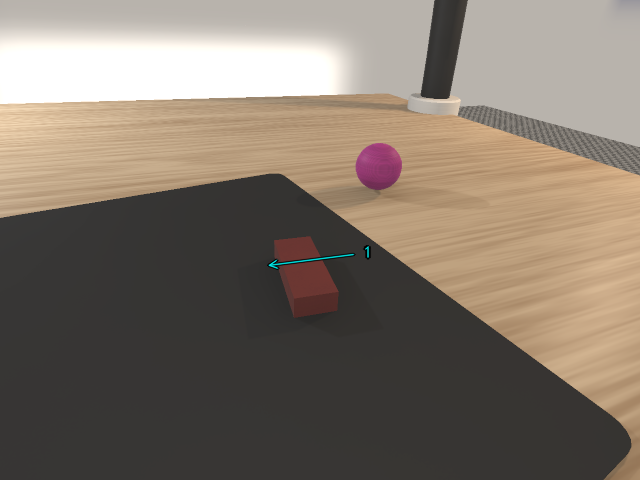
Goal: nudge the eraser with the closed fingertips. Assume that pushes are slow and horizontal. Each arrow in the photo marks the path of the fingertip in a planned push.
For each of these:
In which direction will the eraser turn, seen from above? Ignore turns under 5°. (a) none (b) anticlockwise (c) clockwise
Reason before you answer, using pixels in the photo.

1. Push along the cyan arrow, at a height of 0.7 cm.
Center of mass: (302, 272)
Path: (353, 254) to (269, 265)
Looking along the push, its line passes 0.9 cm right of the center of mass.
Pushing on the right turns it counterclockwise.
Answer: b
